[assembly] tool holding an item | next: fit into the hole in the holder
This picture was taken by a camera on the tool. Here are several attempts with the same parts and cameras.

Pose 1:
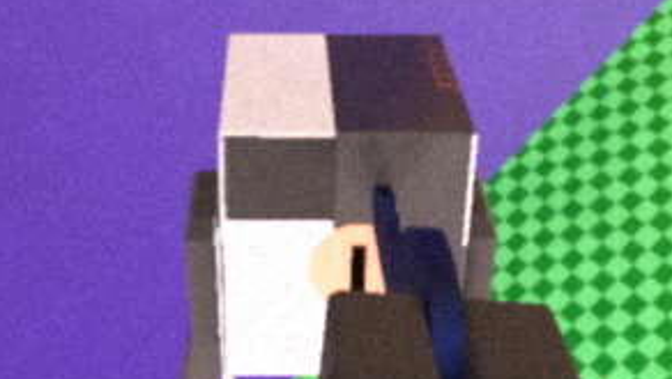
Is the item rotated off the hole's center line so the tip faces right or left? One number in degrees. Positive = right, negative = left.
-1

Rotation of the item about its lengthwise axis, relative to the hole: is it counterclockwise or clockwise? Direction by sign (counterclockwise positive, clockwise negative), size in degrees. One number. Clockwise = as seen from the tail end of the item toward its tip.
-4

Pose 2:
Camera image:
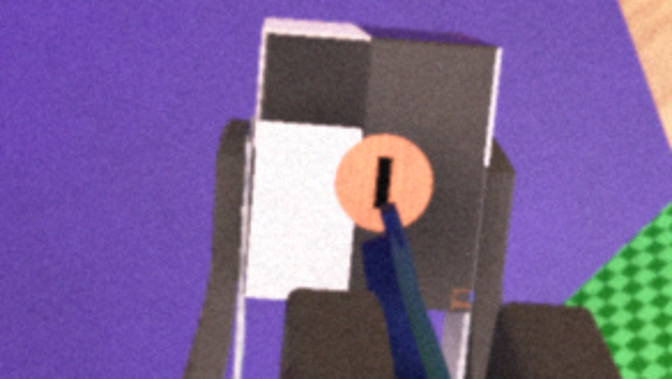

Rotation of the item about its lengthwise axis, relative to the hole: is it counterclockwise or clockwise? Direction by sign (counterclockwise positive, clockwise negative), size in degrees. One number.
+26

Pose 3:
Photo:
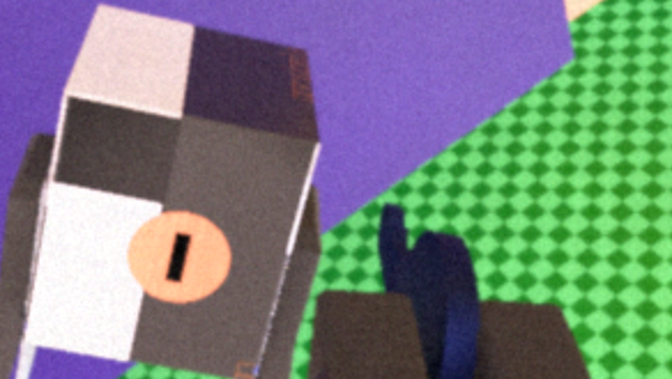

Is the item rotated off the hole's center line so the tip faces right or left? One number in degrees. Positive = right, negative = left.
+1

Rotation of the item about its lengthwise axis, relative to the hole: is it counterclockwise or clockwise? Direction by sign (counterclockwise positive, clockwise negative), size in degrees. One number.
+1
